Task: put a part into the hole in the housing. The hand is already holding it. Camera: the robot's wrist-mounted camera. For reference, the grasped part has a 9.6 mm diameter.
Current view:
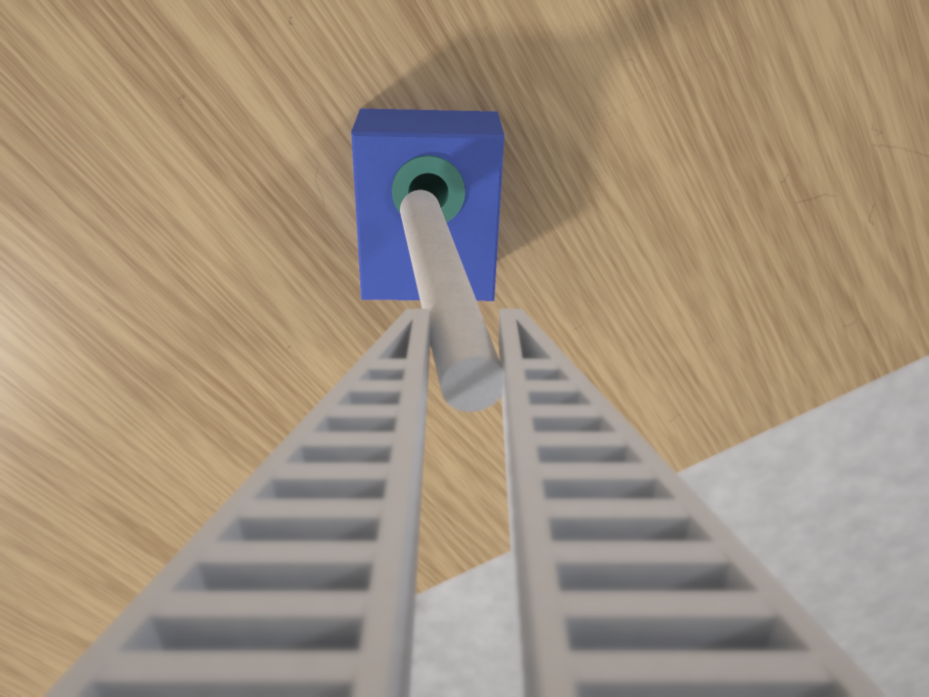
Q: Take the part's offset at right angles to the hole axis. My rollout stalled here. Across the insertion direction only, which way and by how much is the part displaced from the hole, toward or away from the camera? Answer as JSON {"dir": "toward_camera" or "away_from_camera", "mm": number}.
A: {"dir": "away_from_camera", "mm": 1.6}
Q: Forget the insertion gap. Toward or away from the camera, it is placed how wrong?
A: Too far away from the camera
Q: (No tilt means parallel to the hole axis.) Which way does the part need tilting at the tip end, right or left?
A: Right
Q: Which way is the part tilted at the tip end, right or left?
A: Left
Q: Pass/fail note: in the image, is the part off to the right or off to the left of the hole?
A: Off to the left
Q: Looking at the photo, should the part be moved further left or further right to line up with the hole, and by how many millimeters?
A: Further right, 1.9 mm
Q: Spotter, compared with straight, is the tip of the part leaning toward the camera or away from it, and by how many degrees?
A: Away from the camera, 3°
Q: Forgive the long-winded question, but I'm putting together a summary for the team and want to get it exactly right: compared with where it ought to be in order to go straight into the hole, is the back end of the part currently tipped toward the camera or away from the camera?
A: Toward
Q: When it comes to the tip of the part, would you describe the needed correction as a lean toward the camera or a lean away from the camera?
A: Toward
